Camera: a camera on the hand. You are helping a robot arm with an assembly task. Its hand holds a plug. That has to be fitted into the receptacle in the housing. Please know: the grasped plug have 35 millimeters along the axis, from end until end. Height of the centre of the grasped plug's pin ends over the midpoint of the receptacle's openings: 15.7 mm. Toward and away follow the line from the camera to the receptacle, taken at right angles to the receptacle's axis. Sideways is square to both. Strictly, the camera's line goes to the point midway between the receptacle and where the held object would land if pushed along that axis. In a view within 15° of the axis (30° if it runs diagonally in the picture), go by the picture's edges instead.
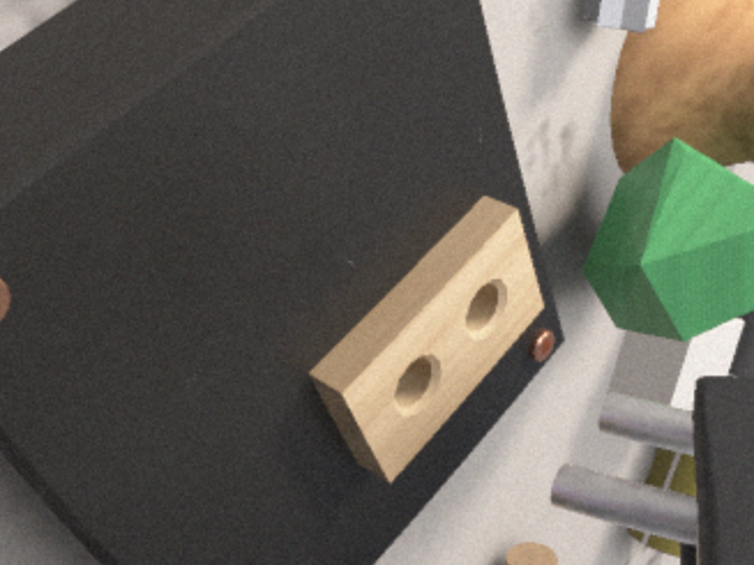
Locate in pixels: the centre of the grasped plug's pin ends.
[584, 447]

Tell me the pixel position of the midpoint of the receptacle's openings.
[453, 347]

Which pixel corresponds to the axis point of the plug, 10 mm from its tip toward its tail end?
[676, 471]

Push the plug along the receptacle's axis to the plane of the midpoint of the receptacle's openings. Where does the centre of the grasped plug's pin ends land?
[466, 389]

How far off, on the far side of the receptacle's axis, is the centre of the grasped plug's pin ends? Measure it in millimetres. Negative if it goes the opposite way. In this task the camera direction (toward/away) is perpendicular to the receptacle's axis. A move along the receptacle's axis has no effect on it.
6.5

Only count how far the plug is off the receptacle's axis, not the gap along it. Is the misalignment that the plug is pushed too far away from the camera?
Yes

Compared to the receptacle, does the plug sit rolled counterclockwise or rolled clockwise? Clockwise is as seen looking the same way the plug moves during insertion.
Clockwise

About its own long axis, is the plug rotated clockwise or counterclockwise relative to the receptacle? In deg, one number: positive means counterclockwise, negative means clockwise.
-15

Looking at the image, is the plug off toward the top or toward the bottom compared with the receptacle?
It's off toward the bottom of the image.

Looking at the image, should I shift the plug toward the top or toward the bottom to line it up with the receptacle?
Shift it toward the top of the image.

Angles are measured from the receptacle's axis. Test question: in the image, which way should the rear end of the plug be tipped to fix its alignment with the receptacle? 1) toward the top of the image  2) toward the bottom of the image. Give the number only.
2

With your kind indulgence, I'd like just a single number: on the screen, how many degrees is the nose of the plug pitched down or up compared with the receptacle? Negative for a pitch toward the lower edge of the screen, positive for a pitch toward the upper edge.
-9°

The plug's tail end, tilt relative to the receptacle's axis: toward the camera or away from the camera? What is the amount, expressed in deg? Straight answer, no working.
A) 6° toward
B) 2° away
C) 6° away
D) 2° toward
C
